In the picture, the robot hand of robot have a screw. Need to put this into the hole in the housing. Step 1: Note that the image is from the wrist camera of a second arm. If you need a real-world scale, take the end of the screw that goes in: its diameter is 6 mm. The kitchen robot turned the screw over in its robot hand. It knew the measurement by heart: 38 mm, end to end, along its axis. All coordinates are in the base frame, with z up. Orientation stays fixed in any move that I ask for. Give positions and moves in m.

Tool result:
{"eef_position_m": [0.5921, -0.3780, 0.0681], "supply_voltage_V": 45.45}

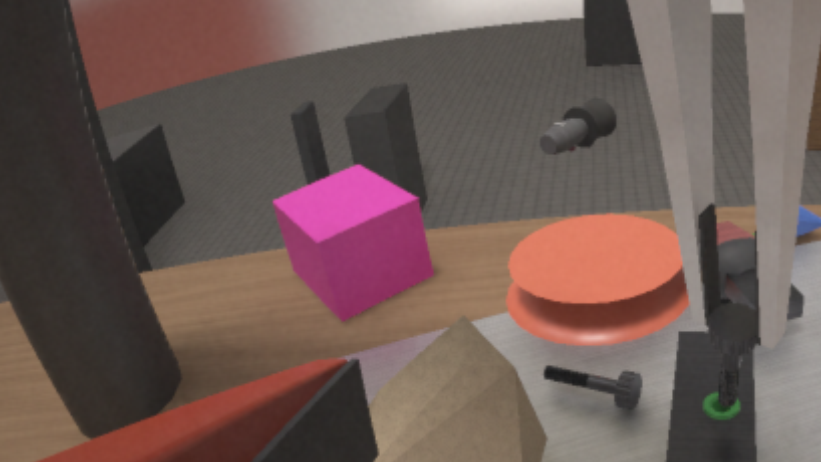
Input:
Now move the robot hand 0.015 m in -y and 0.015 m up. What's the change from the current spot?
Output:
[0.0000, -0.0150, 0.0150]

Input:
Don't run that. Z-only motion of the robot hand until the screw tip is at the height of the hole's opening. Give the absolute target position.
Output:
[0.5921, -0.3780, 0.0608]
